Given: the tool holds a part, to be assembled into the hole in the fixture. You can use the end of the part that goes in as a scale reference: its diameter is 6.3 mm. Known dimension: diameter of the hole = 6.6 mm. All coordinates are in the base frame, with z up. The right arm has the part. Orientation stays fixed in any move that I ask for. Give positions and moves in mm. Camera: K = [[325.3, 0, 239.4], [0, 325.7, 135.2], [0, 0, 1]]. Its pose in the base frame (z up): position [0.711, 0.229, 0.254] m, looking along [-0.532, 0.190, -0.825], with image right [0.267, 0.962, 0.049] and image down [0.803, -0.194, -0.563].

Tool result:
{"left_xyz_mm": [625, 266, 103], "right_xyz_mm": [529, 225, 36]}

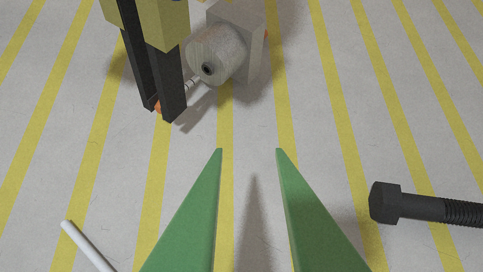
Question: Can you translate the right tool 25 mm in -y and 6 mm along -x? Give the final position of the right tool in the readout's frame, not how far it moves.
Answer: [523, 200, 36]
